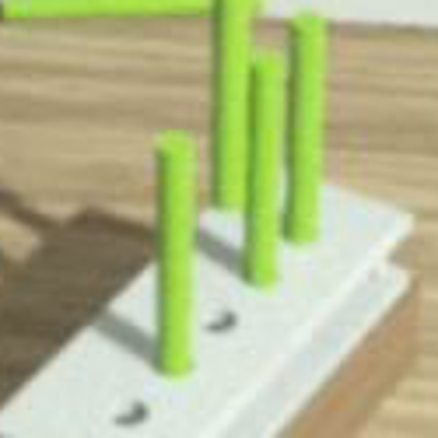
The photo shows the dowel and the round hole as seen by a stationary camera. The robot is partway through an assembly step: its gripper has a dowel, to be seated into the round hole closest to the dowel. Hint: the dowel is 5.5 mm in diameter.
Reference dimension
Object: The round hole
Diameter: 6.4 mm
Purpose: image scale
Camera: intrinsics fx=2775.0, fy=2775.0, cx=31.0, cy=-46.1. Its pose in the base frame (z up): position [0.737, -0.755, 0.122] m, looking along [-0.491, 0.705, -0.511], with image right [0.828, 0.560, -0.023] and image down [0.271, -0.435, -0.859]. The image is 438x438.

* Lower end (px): (227, 203)
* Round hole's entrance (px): (217, 319)
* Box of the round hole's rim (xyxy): [197, 307, 237, 332]
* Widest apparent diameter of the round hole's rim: 40 px
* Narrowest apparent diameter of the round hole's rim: 25 px
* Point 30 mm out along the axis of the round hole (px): (219, 164)
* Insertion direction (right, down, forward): [0.02, 0.86, 0.51]
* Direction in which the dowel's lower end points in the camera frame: [0.02, 0.87, 0.49]
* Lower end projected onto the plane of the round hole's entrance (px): (225, 304)
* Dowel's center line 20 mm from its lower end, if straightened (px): (229, 96)
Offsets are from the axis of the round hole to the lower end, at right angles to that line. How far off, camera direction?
4.0 mm too far from the camera.
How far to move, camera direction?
4.0 mm toward the camera.
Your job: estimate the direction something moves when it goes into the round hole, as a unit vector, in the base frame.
[0.00, 0.00, -1.00]
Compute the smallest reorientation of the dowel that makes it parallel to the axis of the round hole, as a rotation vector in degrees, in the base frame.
[1, 1, 0]
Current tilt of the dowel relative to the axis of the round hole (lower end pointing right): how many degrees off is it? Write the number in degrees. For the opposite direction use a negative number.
0
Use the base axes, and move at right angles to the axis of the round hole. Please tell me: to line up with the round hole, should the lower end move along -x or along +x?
+x
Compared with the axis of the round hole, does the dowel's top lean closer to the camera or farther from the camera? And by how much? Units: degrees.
1 deg farther
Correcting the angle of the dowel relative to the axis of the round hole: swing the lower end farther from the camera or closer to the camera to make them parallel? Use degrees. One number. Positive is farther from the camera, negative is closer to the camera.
1
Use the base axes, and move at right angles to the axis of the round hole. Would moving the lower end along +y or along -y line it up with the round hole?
-y
